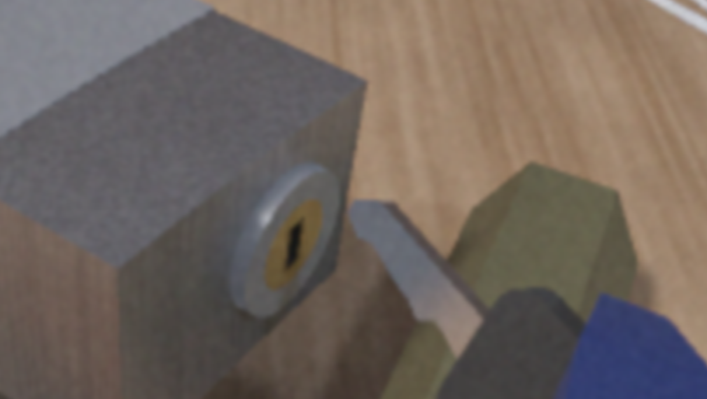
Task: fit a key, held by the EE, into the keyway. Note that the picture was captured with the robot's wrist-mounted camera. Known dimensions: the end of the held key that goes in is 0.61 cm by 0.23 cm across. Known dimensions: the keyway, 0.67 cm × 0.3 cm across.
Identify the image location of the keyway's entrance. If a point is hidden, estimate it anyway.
(293, 244)
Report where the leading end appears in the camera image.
(358, 205)
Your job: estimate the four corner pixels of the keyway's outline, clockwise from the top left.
(289, 228), (303, 216), (298, 259), (284, 271)
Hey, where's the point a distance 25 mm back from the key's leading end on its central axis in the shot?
(493, 361)
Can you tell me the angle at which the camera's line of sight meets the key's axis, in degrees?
55.1°
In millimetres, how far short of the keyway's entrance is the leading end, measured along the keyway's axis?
9.3 mm
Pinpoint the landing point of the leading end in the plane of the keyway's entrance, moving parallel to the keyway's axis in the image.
(290, 170)
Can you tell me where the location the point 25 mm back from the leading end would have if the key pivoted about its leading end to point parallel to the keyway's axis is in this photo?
(557, 307)
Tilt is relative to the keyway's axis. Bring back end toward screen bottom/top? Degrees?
Toward screen top, 18.4°
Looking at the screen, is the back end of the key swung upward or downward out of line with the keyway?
downward
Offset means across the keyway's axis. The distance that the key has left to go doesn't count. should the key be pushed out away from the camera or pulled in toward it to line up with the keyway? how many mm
pushed out away from the camera, 10.7 mm
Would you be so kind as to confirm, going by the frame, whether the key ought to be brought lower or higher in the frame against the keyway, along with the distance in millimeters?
Lower, 7.4 mm
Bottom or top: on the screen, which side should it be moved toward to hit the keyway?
bottom
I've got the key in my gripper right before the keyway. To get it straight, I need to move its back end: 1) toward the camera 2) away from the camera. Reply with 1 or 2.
2
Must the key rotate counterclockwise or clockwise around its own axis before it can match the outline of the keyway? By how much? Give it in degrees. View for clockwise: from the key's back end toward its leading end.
Unclear from this view: probably between 2.0° counterclockwise and 32.0° counterclockwise. A closer look or another angle would help.
